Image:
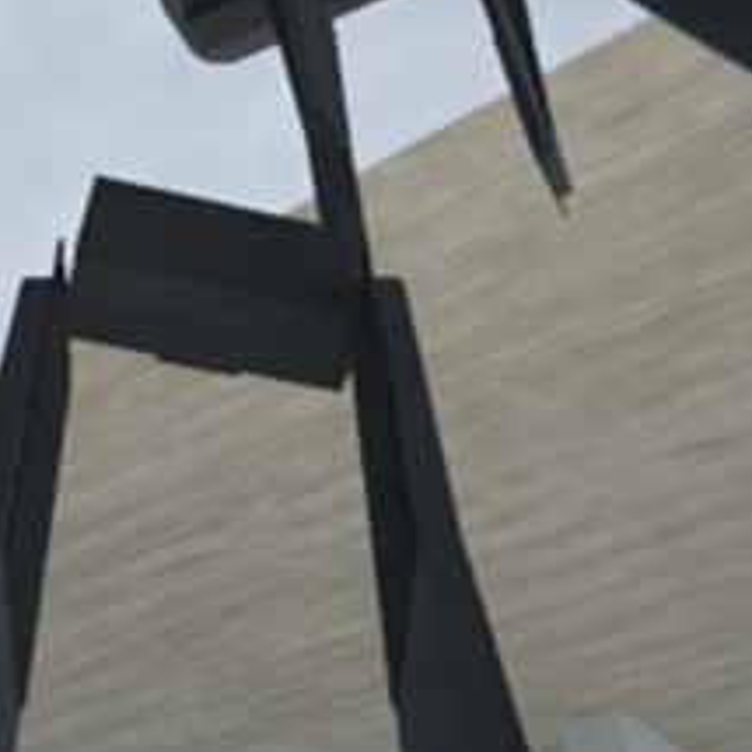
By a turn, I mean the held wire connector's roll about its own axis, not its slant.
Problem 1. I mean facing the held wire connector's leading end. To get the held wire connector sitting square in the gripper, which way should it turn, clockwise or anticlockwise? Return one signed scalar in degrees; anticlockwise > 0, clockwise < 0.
-15
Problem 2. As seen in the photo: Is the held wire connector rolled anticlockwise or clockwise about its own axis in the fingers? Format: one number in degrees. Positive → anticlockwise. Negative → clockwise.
-15
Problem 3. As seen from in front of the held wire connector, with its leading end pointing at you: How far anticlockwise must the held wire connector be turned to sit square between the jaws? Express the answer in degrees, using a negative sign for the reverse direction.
-15
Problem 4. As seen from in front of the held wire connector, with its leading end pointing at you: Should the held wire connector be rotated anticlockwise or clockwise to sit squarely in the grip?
Clockwise
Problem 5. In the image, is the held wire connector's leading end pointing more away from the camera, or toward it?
Away
